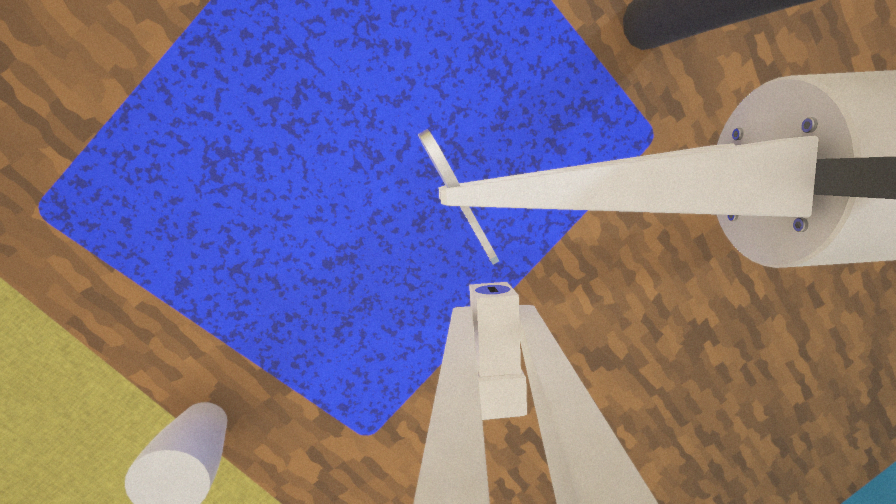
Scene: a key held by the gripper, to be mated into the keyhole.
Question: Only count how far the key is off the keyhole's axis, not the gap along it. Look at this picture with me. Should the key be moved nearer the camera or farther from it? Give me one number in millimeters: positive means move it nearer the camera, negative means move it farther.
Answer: +3.2 mm
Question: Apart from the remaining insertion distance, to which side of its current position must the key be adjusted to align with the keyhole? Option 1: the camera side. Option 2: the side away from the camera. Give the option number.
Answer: 1
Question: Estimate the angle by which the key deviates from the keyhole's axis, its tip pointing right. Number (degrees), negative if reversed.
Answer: 26
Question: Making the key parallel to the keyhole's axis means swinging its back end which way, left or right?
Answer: right
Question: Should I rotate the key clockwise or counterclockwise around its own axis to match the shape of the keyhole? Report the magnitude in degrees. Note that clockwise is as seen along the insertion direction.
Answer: 2° counterclockwise
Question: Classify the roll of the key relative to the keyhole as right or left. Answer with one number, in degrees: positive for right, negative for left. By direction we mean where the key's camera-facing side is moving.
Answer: -2
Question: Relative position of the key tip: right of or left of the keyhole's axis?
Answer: right
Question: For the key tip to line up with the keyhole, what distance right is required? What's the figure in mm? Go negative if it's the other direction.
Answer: -1.5
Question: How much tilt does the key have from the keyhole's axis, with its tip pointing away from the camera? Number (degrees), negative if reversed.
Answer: 4
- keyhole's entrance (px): [492, 289]
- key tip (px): [495, 262]
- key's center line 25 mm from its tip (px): [463, 204]
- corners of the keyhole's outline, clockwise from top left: [486, 287], [494, 286], [498, 292], [490, 292]
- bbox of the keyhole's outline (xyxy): [486, 286, 498, 292]
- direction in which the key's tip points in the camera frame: [0.49, 0.85, 0.18]
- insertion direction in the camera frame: [0.06, 0.98, 0.18]
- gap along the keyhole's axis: 9.7 mm
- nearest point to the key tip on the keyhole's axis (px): [491, 264]
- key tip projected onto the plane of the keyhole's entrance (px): [496, 287]
